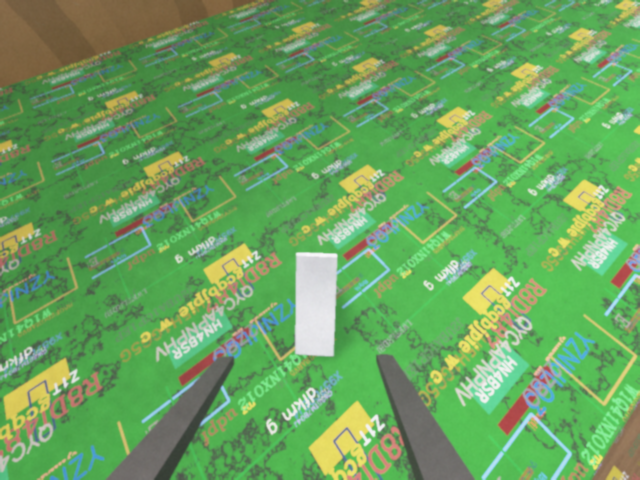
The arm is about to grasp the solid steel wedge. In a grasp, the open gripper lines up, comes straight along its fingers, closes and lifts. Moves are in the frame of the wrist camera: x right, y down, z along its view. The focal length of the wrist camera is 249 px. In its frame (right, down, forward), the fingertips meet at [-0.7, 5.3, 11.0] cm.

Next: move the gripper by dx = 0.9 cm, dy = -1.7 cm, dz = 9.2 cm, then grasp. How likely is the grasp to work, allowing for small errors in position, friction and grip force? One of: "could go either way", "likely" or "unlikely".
likely

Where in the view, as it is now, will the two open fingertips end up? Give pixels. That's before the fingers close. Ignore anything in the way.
[284, 284] and [361, 283]

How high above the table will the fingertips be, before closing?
1.1 cm

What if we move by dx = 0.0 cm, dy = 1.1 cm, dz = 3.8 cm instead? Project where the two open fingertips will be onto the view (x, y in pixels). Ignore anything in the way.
[256, 348] and [361, 346]
